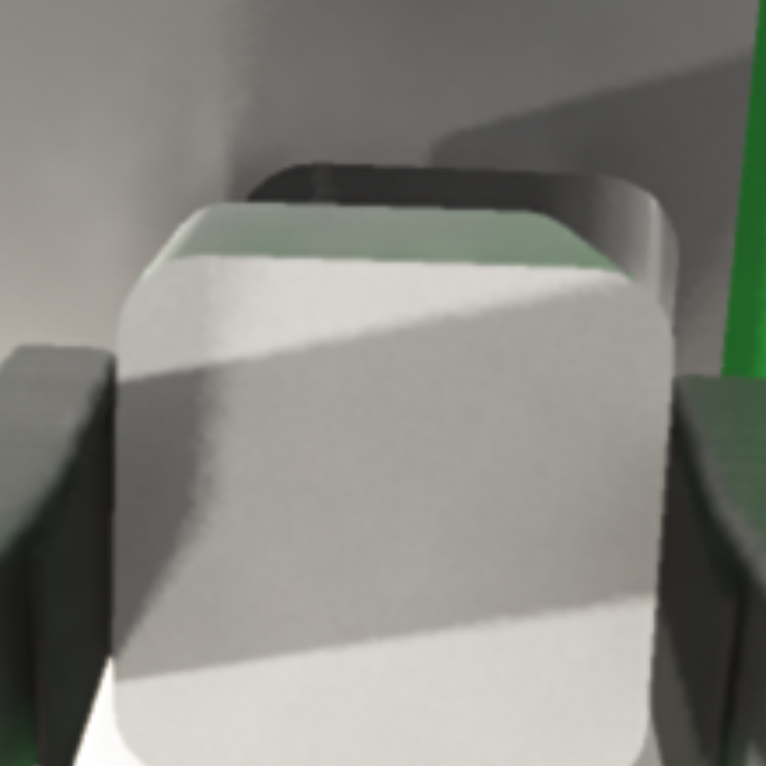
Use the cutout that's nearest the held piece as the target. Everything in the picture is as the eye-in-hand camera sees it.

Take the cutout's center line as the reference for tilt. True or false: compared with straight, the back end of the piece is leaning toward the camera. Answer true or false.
true
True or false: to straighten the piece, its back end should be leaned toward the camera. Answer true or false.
false
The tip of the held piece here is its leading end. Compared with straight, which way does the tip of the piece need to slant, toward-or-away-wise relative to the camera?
Toward the camera
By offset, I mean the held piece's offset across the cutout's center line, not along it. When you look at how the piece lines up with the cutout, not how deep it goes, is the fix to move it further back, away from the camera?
Yes
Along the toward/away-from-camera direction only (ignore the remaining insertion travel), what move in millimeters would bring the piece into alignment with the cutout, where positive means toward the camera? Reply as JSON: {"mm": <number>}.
{"mm": -1}
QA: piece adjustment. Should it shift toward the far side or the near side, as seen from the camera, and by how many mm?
Far side, 1 mm
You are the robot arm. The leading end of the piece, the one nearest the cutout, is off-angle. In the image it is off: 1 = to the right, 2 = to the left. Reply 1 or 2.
2
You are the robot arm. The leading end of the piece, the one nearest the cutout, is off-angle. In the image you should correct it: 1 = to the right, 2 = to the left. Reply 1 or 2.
1
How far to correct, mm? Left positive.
-8 mm
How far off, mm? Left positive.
8 mm
